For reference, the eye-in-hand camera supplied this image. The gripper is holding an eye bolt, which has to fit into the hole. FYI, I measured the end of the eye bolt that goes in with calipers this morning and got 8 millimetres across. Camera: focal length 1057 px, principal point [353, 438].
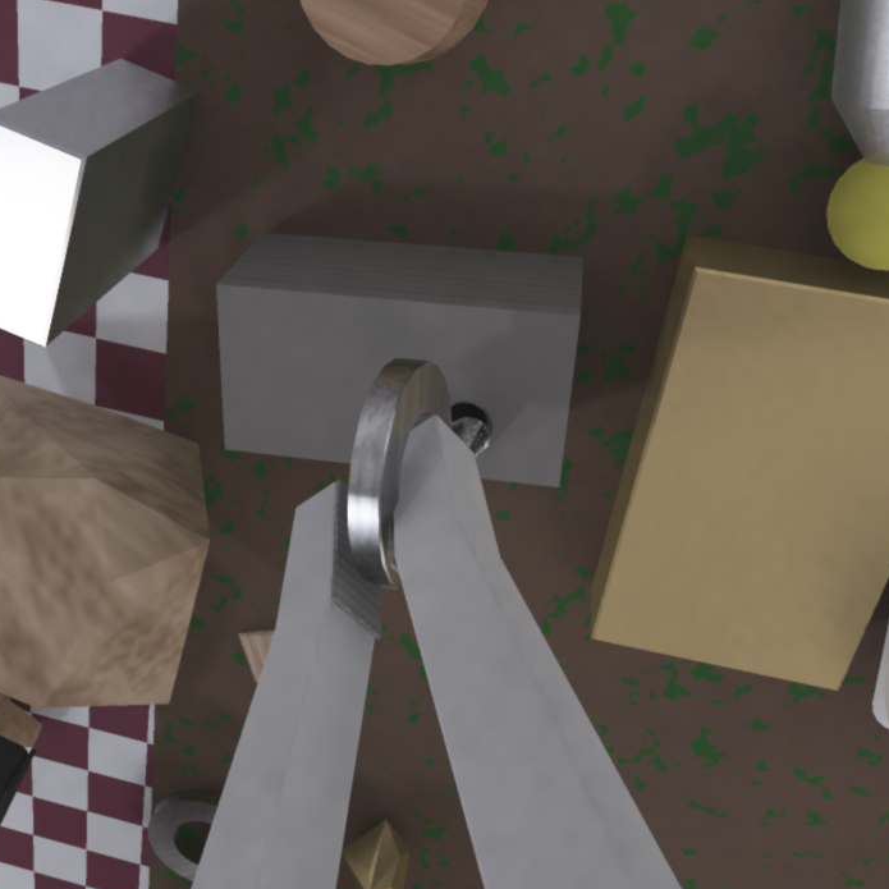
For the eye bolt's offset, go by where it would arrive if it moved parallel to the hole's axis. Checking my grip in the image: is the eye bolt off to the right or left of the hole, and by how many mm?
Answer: Right, 1 mm
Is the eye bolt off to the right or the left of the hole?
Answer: It's off to the right.
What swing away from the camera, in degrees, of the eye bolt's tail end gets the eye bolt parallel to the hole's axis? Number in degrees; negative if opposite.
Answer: +17
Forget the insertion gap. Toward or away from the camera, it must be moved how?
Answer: Toward the camera
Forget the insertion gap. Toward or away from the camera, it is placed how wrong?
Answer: Too far away from the camera
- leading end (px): [469, 437]
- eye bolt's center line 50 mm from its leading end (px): [376, 488]
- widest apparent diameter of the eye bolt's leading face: 41 px
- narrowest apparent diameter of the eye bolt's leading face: 39 px
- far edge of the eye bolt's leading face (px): [463, 456]
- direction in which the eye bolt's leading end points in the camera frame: [0.37, -0.15, 0.92]
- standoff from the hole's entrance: 2 mm
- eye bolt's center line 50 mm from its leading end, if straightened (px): [433, 599]
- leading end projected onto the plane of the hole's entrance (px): [470, 432]
